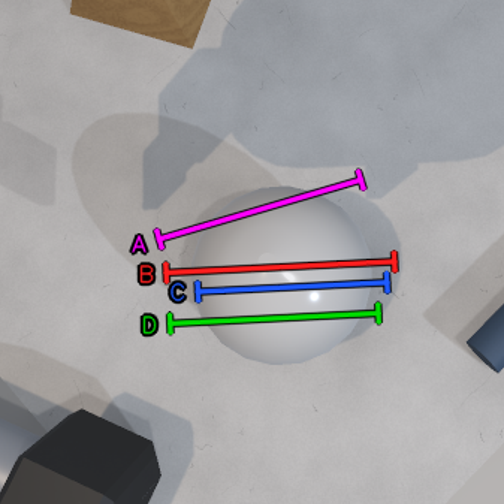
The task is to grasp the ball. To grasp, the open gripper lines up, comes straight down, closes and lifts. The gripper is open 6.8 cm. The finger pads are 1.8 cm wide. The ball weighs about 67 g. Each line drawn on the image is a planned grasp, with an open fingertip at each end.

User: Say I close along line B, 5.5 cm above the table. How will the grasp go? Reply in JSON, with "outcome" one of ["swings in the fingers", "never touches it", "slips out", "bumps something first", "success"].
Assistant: {"outcome": "slips out"}
